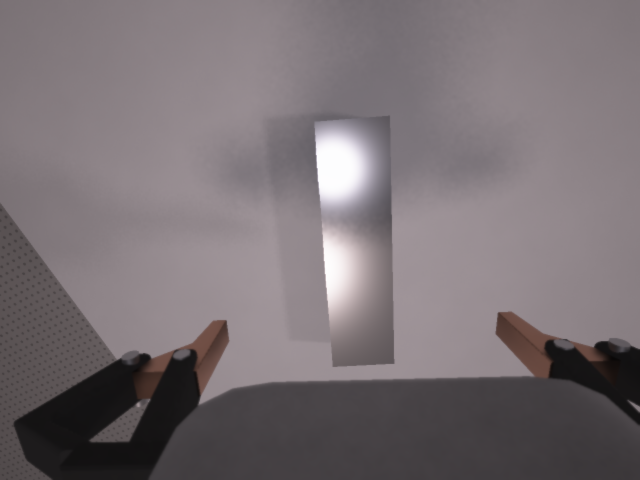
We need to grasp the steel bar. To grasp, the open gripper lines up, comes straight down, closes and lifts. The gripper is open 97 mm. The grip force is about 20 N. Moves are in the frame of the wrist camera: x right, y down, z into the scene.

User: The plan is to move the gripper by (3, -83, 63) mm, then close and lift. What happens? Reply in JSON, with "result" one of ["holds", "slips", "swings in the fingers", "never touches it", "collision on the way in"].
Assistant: {"result": "swings in the fingers"}

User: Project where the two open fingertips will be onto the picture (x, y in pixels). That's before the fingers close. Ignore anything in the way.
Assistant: (265, 150) and (440, 142)

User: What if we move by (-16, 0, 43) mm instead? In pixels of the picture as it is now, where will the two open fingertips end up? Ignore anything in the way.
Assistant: (221, 307) and (417, 301)

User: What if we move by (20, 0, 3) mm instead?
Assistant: (284, 328) and (546, 321)
